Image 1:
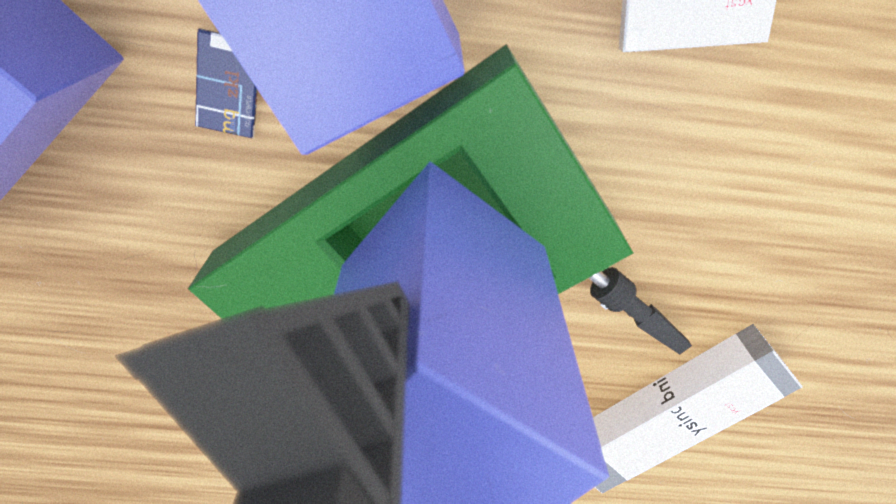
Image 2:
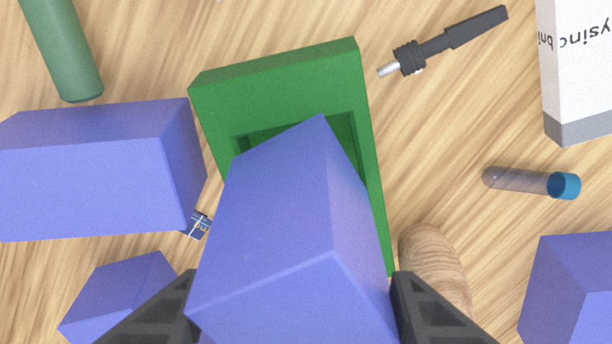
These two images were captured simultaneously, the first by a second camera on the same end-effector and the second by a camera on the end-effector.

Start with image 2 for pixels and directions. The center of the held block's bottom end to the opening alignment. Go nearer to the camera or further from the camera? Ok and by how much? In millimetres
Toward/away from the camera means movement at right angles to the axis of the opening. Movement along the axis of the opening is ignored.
Further, 2 mm
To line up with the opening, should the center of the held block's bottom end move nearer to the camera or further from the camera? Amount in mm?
Further, 2 mm
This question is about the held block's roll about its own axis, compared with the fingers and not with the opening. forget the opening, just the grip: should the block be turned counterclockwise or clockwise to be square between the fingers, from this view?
clockwise
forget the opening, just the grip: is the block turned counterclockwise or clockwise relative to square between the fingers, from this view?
counterclockwise
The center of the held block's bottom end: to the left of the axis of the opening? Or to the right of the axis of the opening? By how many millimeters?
Left, 1 mm
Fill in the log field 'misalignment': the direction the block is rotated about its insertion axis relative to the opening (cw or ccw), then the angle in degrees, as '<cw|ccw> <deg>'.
ccw 16.2
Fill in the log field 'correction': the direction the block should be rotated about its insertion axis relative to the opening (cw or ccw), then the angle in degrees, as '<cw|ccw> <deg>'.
cw 16.2
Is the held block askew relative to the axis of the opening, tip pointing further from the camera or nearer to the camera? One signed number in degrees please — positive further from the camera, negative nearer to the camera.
-0.7
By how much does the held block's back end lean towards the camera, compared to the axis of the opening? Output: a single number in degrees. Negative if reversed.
-0.7
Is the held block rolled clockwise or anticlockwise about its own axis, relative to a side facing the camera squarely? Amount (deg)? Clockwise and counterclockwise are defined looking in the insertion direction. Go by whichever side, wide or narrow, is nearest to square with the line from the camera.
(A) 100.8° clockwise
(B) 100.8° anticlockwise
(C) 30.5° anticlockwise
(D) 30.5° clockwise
C
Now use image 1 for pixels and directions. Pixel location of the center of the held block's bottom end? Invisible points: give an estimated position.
[442, 254]
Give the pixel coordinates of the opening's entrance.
[438, 259]
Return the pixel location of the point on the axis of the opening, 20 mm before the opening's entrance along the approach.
[437, 297]
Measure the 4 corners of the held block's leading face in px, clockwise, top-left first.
[430, 164], [540, 245], [452, 330], [346, 263]
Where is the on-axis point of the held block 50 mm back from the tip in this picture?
[441, 368]
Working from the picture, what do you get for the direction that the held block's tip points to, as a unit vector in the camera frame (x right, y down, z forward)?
[0.00, -0.52, 0.86]
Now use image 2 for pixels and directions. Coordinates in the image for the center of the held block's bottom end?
[301, 173]
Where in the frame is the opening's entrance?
[304, 177]
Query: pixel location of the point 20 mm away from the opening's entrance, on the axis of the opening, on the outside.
[304, 202]
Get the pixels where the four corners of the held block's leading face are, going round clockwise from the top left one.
[235, 158], [320, 114], [364, 188], [285, 224]
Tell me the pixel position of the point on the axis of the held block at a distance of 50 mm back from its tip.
[300, 251]
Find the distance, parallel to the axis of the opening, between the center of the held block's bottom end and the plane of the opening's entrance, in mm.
0 mm
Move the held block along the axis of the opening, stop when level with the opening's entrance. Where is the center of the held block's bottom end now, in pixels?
[301, 173]
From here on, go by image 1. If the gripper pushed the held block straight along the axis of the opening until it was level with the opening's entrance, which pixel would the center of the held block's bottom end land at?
[442, 254]
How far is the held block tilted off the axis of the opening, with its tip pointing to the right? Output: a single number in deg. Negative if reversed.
0.5
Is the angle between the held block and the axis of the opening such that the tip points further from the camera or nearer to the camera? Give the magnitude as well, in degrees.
Nearer, 0.4°
